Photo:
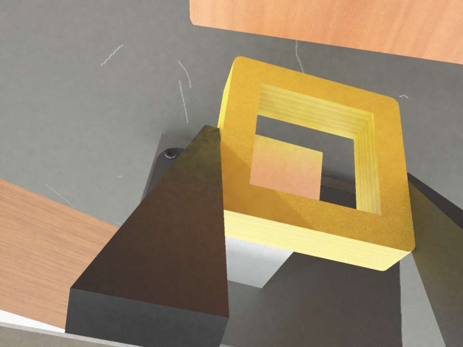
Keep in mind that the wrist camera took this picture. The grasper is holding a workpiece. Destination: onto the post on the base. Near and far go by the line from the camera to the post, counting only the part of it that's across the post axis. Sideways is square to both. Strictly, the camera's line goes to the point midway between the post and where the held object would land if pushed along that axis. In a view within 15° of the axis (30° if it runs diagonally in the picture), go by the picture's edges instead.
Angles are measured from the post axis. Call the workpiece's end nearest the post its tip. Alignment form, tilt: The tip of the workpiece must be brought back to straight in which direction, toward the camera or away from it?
The tip must be brought back 2° away from the camera.
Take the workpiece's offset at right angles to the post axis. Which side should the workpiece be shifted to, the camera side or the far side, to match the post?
The camera side, 3 mm.
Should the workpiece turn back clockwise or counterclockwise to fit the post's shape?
clockwise
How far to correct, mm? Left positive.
4 mm
